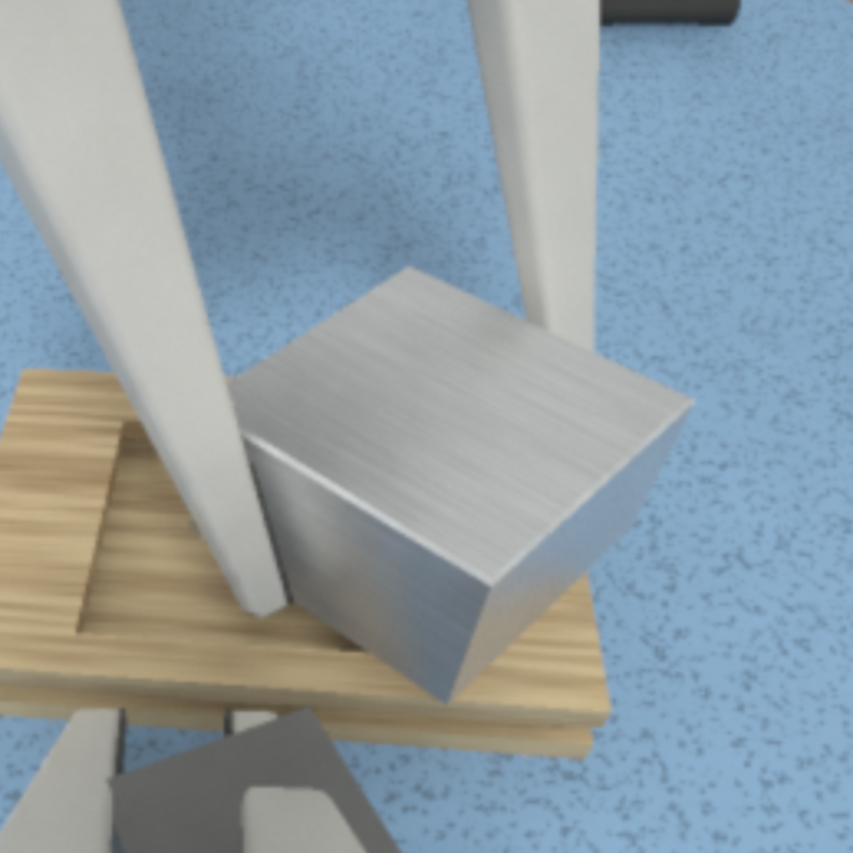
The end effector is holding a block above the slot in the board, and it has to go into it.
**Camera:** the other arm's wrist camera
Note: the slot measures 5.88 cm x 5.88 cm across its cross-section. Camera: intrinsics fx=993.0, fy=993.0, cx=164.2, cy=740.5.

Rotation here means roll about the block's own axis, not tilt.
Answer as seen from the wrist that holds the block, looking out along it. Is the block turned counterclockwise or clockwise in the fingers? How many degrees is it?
counterclockwise, 13.5°

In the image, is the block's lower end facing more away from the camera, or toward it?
away
